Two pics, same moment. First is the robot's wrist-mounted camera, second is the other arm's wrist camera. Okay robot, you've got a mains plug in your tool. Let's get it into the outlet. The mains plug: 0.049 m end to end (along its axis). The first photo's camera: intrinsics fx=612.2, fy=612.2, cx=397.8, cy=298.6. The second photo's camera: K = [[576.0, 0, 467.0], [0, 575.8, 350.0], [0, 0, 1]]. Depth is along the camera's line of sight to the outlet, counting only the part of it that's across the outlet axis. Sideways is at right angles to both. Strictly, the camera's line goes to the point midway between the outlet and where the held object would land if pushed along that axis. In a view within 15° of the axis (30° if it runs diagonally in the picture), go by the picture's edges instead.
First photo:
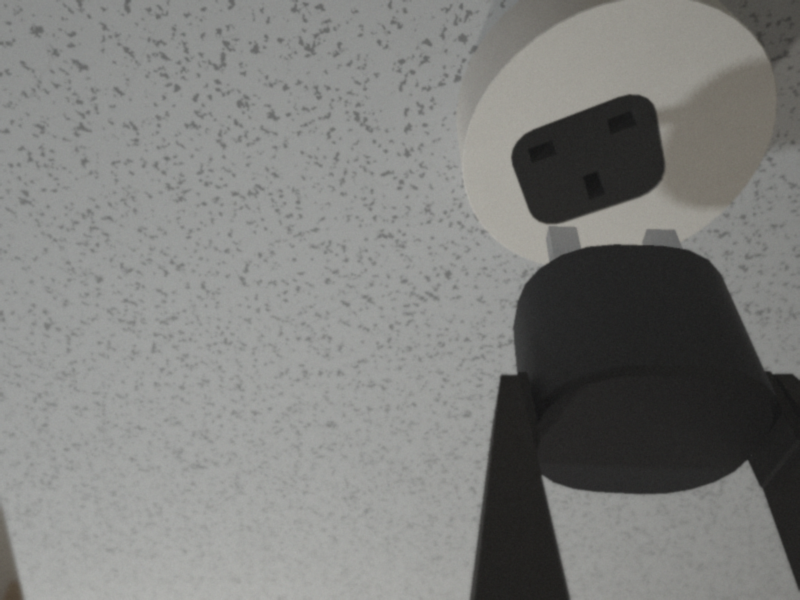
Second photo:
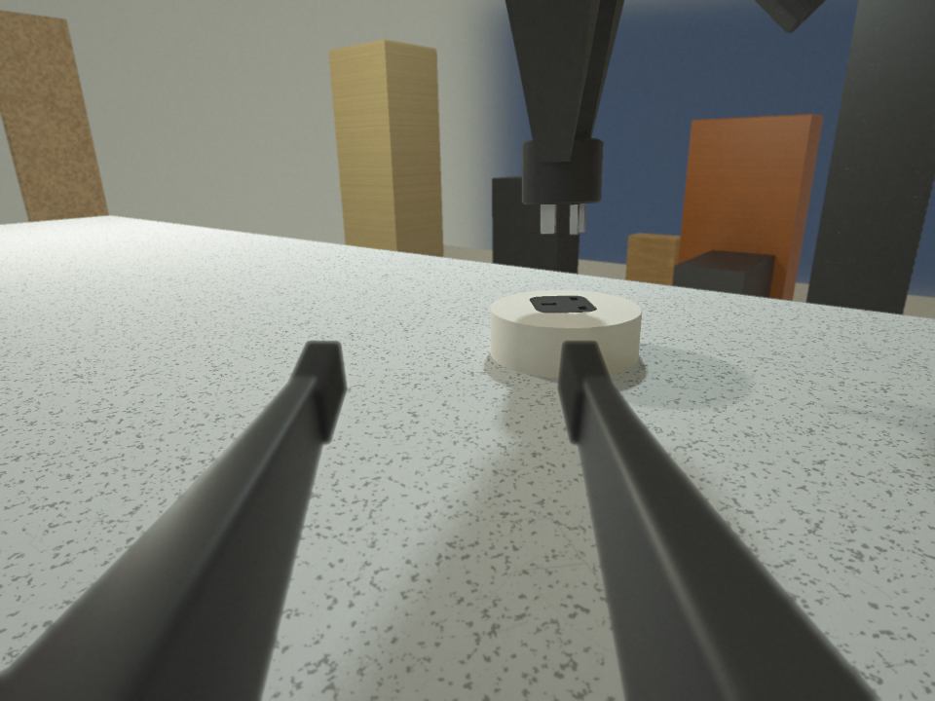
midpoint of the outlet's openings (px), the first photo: [588, 164]
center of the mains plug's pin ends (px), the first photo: [599, 264]
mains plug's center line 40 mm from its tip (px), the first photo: [634, 401]
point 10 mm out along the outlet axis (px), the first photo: [596, 184]
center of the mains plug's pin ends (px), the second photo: [561, 233]
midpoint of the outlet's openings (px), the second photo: [562, 303]
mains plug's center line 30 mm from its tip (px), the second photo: [562, 178]
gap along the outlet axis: 40 mm
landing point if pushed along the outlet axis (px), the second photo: [558, 301]
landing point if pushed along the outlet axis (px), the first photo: [567, 173]

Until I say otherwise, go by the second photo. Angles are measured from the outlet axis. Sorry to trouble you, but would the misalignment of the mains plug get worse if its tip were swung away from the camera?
No

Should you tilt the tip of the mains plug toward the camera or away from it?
away

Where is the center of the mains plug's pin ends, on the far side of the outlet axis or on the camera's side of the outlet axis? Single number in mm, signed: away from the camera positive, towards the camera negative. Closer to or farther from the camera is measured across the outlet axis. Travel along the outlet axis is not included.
6

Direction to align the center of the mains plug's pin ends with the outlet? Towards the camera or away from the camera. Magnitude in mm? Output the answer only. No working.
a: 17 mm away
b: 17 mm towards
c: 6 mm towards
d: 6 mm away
c

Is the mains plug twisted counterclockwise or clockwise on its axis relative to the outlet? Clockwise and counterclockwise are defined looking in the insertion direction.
clockwise

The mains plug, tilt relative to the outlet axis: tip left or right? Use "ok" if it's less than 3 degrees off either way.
ok

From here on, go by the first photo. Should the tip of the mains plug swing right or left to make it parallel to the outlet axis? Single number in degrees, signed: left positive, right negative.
4

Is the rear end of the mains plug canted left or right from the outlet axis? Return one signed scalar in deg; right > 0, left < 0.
-4
